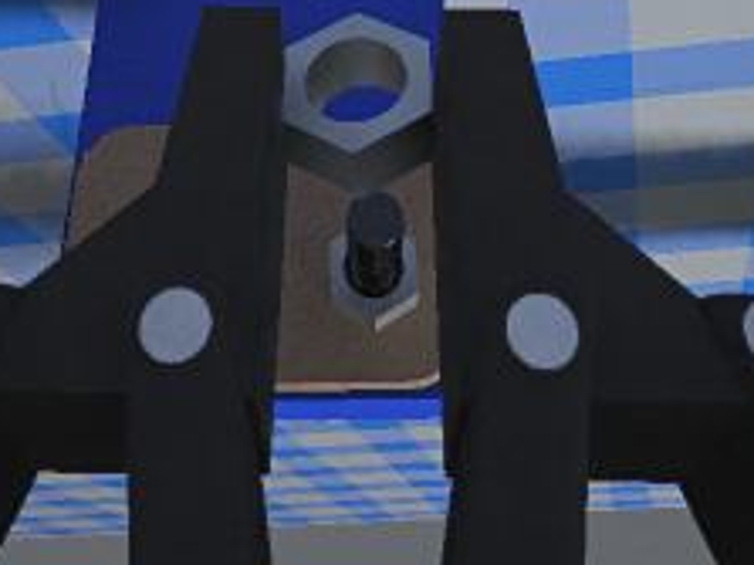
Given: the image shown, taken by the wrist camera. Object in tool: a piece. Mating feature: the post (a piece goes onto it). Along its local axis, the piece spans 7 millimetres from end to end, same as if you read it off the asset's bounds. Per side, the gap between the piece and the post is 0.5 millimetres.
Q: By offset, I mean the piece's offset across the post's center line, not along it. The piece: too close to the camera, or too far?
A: Too close
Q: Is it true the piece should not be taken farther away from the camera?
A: No
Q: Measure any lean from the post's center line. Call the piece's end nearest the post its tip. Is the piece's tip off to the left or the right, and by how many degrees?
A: The right, 7°
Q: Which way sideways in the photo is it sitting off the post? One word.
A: left
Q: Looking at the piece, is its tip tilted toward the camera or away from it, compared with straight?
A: toward
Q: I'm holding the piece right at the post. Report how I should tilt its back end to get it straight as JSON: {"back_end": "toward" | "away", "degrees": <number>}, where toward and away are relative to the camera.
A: {"back_end": "toward", "degrees": 12}
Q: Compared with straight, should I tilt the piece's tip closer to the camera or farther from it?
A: Farther from the camera.
